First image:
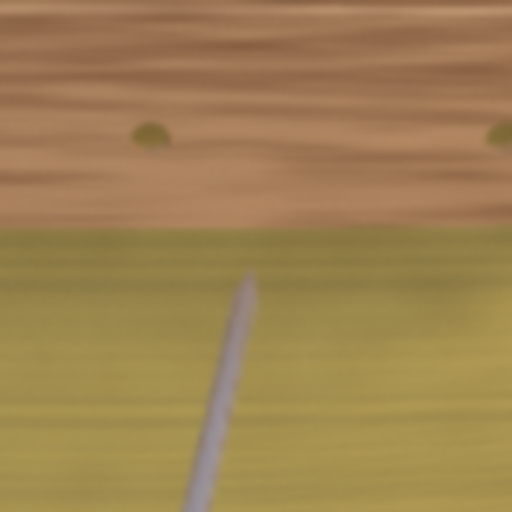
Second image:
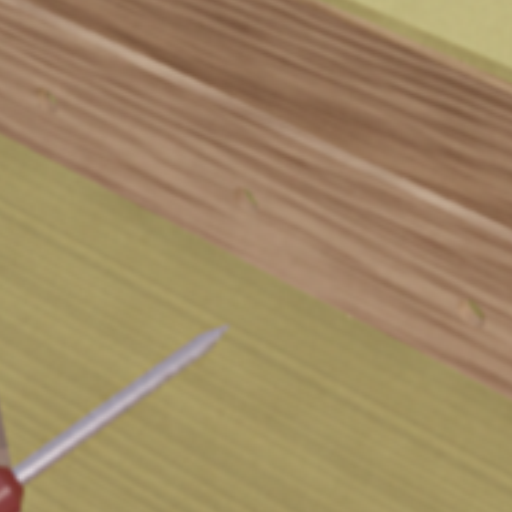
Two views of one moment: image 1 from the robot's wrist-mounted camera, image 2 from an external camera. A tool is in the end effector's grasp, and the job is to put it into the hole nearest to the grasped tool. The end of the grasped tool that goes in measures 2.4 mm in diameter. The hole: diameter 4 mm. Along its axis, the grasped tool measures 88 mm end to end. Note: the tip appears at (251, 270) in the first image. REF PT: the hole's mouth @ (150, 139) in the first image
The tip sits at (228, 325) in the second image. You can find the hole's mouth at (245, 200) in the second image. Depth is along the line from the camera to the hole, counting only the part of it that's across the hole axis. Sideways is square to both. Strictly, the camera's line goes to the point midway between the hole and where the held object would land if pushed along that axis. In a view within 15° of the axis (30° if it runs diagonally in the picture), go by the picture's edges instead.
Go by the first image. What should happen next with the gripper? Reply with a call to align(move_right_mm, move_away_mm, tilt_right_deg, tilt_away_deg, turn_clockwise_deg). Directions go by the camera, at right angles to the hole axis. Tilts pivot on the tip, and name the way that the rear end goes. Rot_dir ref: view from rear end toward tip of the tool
align(-8.0, -7.3, 16, -10, 0)
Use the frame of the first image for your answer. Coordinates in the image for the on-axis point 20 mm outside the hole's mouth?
(161, 258)
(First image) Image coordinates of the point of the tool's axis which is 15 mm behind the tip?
(223, 393)
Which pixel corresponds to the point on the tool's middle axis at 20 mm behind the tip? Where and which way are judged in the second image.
(94, 422)
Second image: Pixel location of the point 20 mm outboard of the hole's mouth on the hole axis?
(134, 286)
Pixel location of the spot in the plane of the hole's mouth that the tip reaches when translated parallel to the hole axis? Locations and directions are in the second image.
(304, 264)
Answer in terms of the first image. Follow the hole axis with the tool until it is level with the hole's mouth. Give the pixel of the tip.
(238, 189)
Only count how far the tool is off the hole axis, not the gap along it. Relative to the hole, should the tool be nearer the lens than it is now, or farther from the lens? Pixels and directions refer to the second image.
Farther
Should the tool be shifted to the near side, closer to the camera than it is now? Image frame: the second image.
No
